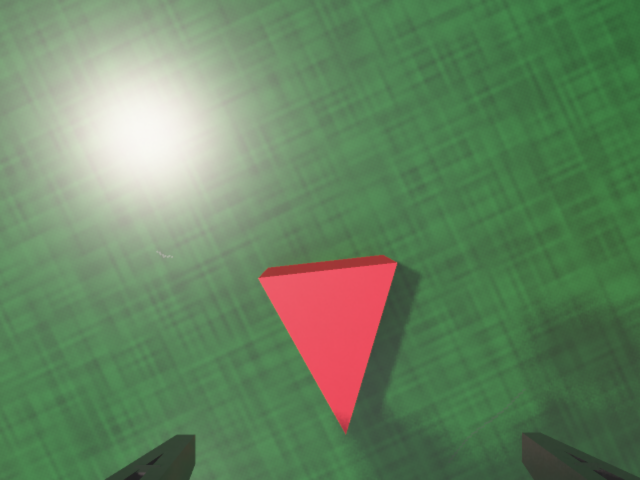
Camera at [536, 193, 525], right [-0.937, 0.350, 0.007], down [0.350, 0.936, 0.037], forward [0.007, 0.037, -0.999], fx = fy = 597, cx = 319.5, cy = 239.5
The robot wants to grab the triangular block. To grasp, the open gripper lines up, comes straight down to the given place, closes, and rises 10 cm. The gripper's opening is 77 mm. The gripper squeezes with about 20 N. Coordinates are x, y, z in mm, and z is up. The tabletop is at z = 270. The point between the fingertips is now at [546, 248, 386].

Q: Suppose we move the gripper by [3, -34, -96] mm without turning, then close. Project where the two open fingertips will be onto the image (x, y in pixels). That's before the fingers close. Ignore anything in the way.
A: [206, 279] and [401, 278]

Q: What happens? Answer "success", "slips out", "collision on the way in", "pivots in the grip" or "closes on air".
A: success
